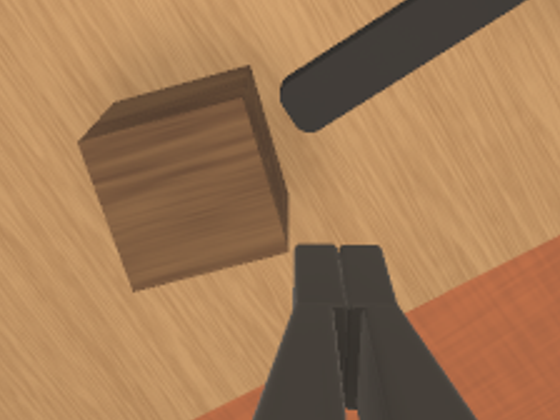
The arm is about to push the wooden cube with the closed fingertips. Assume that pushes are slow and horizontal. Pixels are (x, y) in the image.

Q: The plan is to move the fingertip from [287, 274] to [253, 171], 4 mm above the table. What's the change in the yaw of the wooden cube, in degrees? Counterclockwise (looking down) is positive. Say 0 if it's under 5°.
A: 18
